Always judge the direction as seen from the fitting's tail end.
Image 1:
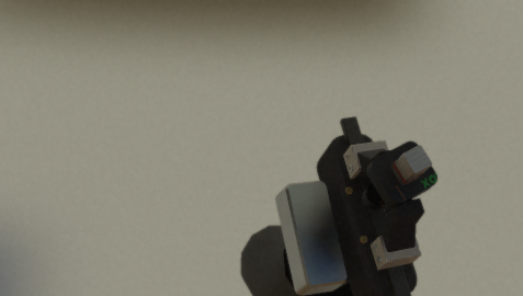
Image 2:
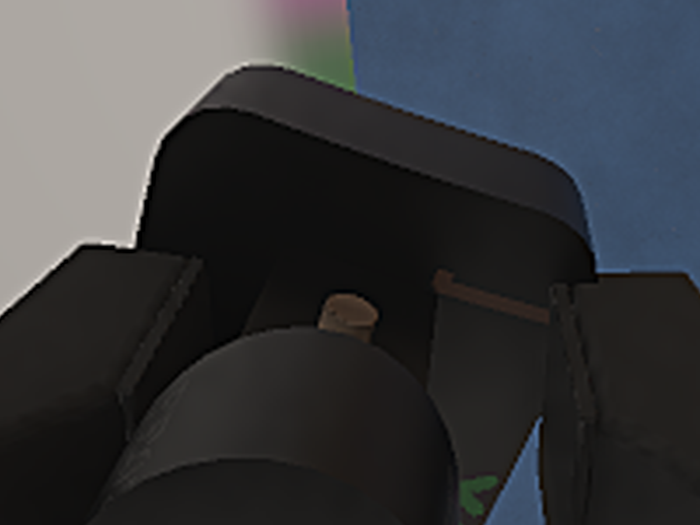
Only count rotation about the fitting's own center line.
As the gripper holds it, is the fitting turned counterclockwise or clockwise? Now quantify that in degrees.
17° clockwise
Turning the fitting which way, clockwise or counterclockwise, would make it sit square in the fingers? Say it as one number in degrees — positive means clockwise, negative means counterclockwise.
-17
